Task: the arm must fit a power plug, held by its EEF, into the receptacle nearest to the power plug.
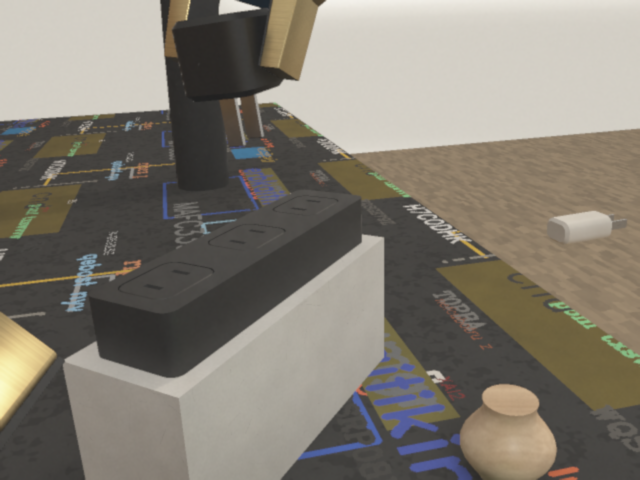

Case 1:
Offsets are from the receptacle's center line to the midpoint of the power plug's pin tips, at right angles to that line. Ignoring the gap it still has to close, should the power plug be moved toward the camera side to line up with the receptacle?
Yes
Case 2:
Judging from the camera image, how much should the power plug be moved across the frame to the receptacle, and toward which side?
2.4 mm toward the left
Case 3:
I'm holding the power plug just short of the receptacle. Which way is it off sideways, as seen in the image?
Right.
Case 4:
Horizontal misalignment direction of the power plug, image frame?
right
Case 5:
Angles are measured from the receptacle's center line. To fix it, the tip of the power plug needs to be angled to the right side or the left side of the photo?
It needs to be angled to the left side.
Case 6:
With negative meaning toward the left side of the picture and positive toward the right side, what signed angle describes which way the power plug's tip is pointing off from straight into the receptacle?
+6°
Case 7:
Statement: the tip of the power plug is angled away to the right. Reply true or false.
true
